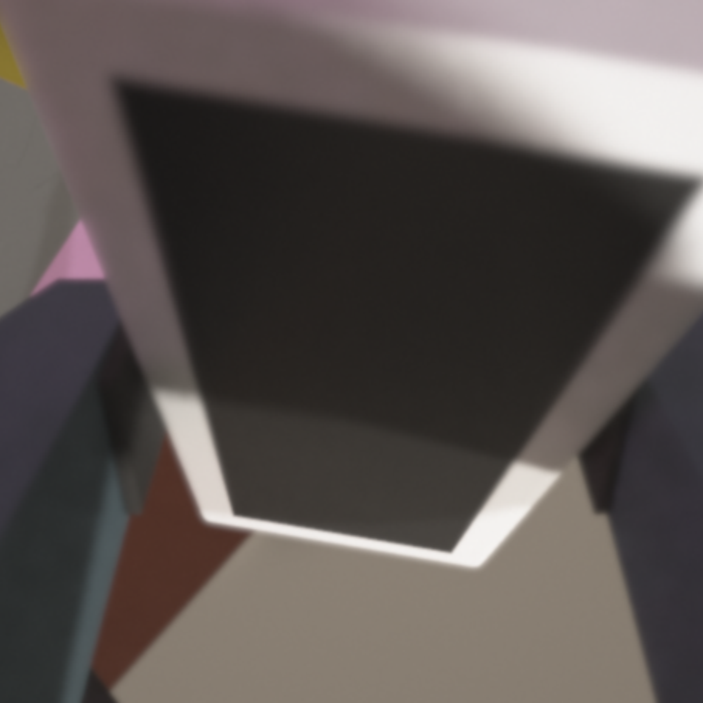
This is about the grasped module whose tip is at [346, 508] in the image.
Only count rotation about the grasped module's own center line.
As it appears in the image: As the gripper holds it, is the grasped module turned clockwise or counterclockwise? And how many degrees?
Clockwise, 9 degrees

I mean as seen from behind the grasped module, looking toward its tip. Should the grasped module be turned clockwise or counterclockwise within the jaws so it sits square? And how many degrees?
Counterclockwise, 9 degrees
